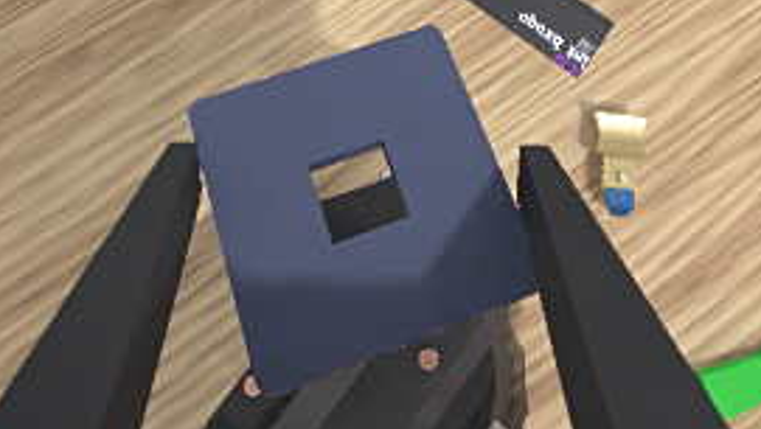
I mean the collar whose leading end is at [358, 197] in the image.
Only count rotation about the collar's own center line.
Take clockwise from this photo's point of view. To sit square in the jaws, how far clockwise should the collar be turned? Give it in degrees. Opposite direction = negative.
20
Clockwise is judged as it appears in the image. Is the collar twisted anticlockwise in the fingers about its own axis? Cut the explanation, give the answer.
yes
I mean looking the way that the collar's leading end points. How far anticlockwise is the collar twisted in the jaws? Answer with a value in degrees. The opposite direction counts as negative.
20
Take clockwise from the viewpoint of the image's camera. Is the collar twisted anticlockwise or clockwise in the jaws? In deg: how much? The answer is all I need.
anticlockwise, 20°
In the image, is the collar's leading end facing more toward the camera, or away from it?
away
